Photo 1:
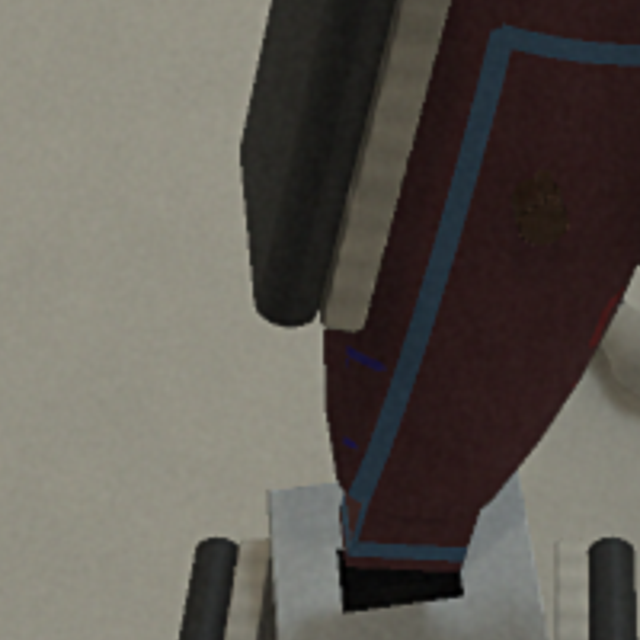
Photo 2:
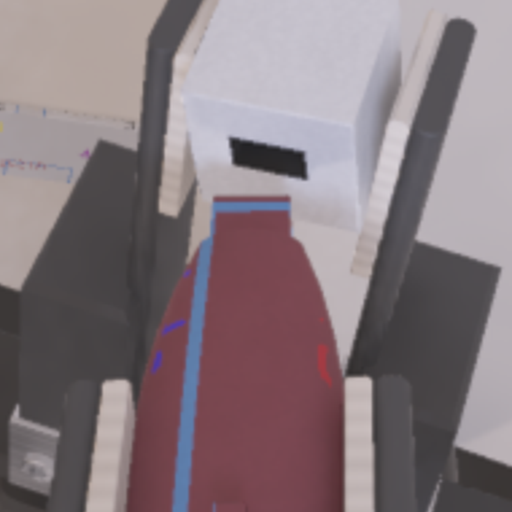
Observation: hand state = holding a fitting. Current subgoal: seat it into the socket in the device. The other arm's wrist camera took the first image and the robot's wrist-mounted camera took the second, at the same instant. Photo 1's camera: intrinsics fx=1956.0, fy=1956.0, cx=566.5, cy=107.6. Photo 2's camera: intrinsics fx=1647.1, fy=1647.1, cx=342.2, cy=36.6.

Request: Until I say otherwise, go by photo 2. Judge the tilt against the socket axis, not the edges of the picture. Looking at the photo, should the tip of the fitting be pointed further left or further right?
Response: It should be pointed further right.
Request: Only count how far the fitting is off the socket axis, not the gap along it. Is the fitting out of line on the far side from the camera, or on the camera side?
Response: On the far side from the camera, 1 mm.
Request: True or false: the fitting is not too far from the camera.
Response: False
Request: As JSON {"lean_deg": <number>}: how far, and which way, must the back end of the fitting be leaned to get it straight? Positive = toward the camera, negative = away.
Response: {"lean_deg": -15}
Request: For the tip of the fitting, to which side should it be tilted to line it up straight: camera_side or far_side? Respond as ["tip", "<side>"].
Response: ["tip", "camera_side"]
